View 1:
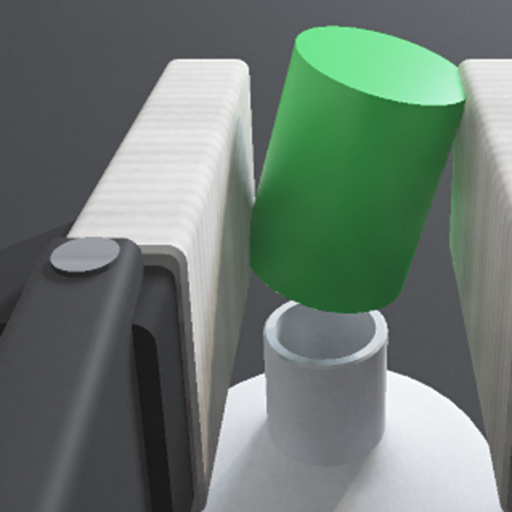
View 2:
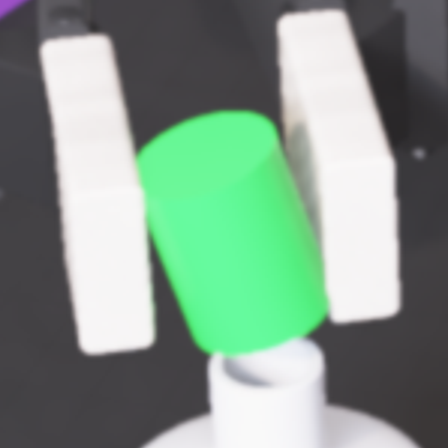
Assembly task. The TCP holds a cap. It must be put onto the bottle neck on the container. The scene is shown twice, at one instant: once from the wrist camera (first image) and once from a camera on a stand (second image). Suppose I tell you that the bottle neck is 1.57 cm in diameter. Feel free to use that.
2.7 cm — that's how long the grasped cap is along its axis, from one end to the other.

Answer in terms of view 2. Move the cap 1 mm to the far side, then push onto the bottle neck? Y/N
No. Tilt the cap's back end 15° right, pivoting on its lower end. Then make that move, and guide it straight on.
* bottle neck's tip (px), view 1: [325, 327]
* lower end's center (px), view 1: [324, 262]
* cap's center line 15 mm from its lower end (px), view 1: [355, 157]
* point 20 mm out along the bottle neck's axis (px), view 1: [323, 186]
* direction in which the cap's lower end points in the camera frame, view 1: [-0.26, 0.89, 0.39]
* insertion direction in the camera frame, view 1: [0.00, 0.93, 0.37]
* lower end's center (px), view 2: [264, 312]
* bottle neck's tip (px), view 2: [266, 362]
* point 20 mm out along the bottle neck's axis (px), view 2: [259, 244]
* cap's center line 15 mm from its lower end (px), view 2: [231, 227]
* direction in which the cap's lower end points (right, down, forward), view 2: [0.22, 0.83, 0.52]
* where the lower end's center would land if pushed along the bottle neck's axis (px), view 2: [267, 365]
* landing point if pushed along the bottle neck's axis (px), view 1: [325, 323]
